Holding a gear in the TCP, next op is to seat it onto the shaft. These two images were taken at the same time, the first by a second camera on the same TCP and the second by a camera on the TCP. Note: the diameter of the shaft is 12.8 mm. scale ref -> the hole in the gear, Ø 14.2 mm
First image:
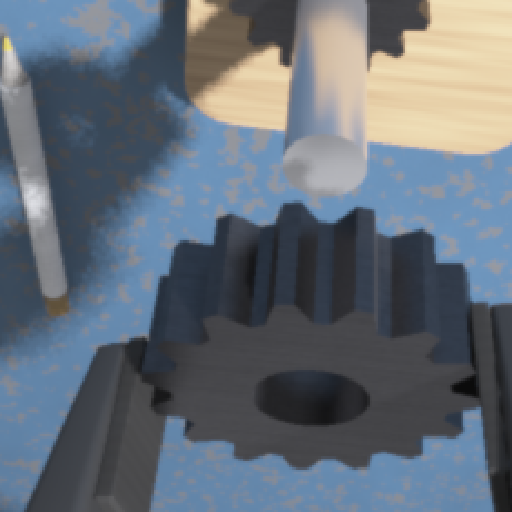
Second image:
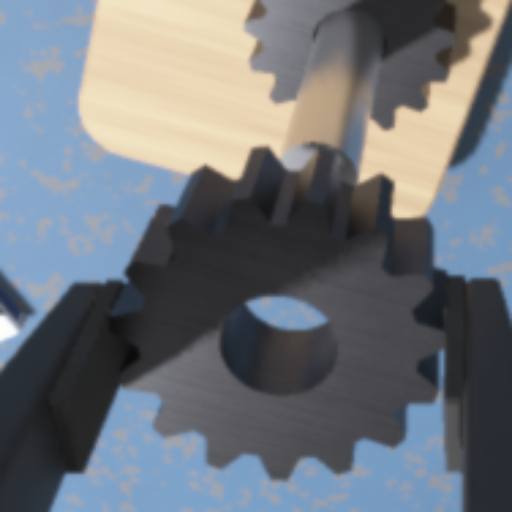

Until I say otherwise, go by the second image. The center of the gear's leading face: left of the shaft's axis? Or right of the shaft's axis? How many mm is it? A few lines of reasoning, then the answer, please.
Leading end at (293, 284), shaft at (316, 178)
Gap along the axis ≈ 26.0 mm
Pushed straight on, it lands at (318, 179)
Its miss has a component of 2.5 px right
Scale that way ≈ 6.62 px/mm
Offset = 2.5 / 6.62 = 0.4 mm
So: 0.4 mm right
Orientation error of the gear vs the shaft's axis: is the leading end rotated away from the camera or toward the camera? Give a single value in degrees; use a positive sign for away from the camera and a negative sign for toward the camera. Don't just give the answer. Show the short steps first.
If it were straight, the gear would be seen about 38° from end-on
It's seen about 33° from end-on
Its tail end leans 38 - 33 = 5° toward the camera, so its leading end points away from the camera
So: 5
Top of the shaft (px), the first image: (324, 166)
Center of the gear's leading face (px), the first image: (315, 302)
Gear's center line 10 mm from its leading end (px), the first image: (312, 370)
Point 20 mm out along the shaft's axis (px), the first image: (320, 267)
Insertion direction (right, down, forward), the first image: [0.04, -0.70, 0.71]
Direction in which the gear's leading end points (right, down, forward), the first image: [0.05, -0.76, 0.64]
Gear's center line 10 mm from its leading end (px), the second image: (283, 328)
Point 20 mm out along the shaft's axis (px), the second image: (297, 256)
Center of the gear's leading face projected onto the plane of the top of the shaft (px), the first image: (322, 166)
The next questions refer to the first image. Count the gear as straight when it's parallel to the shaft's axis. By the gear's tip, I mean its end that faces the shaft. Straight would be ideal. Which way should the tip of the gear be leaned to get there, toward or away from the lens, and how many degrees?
Away from the lens, 5°
